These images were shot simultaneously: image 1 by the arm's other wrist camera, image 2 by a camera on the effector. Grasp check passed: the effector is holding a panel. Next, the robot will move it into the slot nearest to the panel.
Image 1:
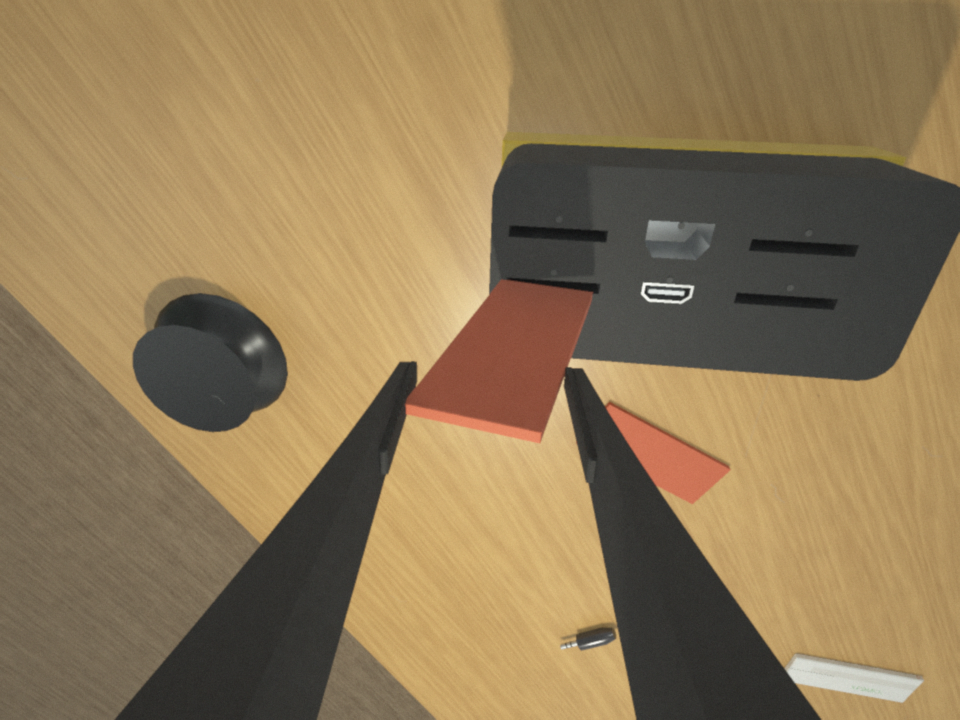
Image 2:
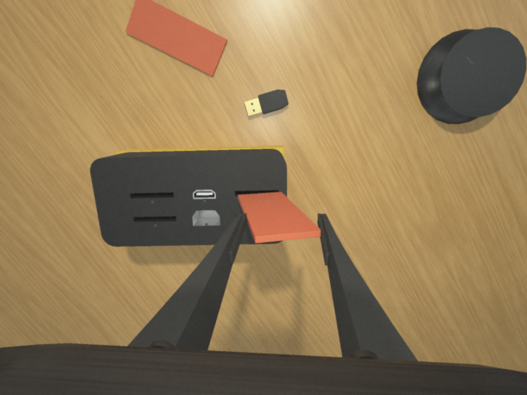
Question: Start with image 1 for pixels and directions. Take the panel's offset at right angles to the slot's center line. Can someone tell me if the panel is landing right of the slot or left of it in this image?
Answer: It's landing left of it.
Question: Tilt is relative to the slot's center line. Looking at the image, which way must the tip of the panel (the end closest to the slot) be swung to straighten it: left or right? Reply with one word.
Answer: left
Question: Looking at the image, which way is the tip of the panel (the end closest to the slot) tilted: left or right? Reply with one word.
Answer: right
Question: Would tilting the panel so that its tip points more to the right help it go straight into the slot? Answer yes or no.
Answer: no
